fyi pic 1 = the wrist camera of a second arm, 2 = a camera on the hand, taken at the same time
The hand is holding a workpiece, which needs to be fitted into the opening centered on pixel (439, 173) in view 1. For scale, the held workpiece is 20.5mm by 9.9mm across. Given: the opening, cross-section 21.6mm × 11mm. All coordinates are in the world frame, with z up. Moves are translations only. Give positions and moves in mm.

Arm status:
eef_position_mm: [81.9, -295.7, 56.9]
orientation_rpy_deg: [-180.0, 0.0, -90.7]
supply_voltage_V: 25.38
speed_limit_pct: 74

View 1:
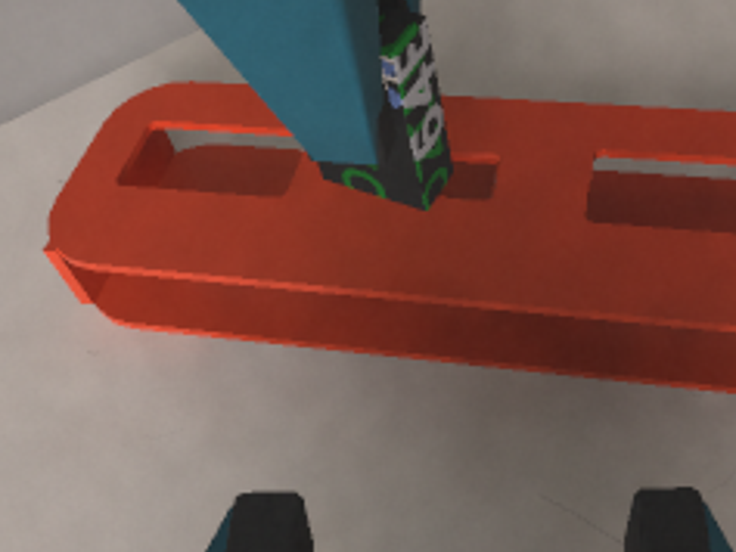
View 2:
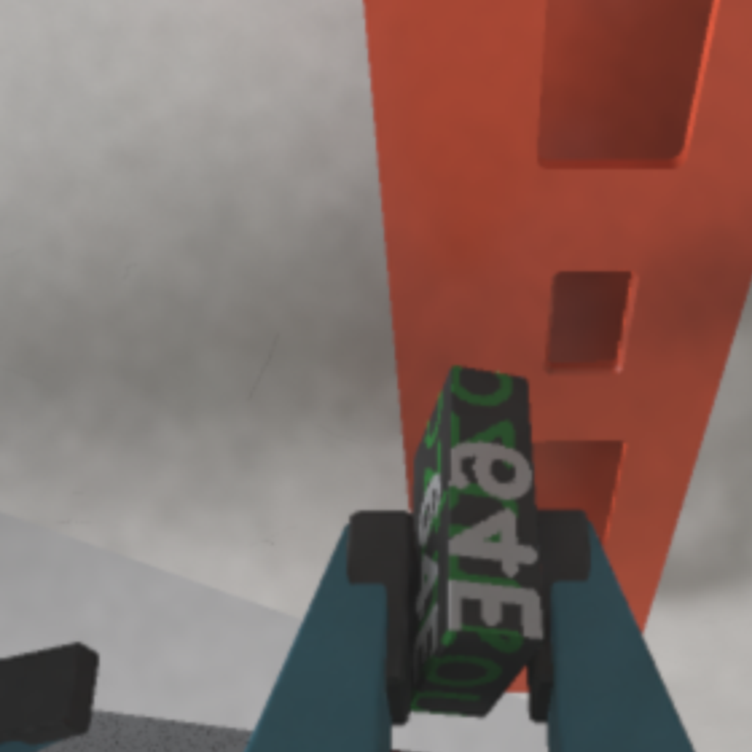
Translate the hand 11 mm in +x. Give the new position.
[92.9, -295.7, 56.9]
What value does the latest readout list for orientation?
[-180.0, 0.0, -90.7]
